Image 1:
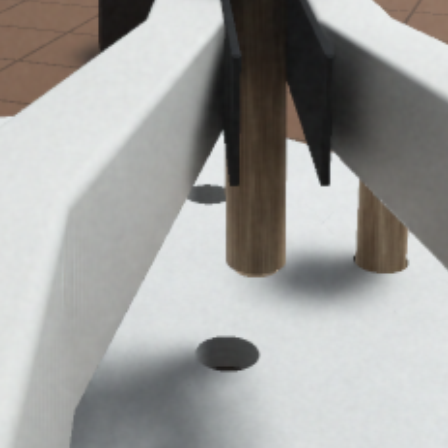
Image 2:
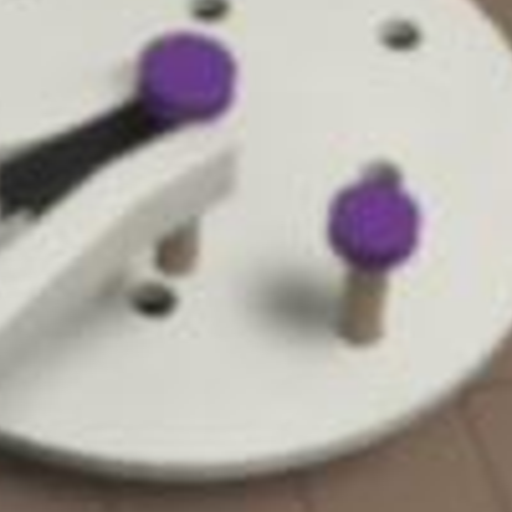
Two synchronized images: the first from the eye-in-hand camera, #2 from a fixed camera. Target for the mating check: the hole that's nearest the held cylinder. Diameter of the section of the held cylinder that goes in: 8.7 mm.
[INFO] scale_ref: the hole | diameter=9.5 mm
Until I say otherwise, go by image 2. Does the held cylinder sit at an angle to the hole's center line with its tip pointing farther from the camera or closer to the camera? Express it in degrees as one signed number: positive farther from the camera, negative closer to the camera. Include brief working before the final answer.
If it were straight, the held cylinder would be seen about 41° from end-on
It's seen about 43° from end-on
Its upper end leans 43 - 41 = 2° farther from the camera, so its tip points closer to the camera
Answer: -2
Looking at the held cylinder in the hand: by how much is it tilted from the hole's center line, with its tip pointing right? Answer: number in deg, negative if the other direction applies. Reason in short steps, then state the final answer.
Tip at (174, 265)
50 mm back along its center line: (187, 67)
If it were straight, that would be at (184, 73)
The difference has a component of 2.9 px right
At about 5.7 px/mm, that's 2.9 / 5.7 = 0.5 mm
Its upper end leans asin(0.5 / 50) = 1° that way, so its tip points left
Answer: -1
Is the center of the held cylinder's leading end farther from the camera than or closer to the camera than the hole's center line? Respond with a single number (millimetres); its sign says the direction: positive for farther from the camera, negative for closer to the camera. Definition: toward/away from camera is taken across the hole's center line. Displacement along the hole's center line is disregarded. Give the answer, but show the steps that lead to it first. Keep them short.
Image 2: tip at (174, 265), hole at (154, 300)
Image 1: tip at (255, 267), hole at (227, 353)
Let g be the gap along the axis, d the offset away from image 2's camera, and s the offset to the right in image 2
s ≈ 3.7 mm
In image 2 it looks 6.8 mm out along the axis: 0.65 g + 0.76 d = 6.8
In image 1 it looks 3.9 mm across the axis (right is positive): -0.82 d + 0.57 s = 3.9
Solving: g = 13.0 mm, d = -2.2 mm
Answer: -2.2
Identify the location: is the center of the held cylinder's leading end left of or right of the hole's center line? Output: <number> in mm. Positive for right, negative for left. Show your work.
Tip at (174, 265), hole at (154, 300)
Gap along the axis ≈ 13.1 mm
Pushed straight in, it lands at (172, 310)
Its miss has a component of 18.9 px right
Scale that way ≈ 5.15 px/mm
Offset = 18.9 / 5.15 = 3.7 mm
Answer: 3.7
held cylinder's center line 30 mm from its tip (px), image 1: (255, 69)
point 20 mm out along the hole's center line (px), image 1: (229, 228)
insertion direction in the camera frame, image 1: [0.00, 0.97, 0.25]
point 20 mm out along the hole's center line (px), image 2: (157, 230)
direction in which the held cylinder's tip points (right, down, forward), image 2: [-0.11, 0.52, 0.85]
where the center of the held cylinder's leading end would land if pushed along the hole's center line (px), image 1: (254, 347)
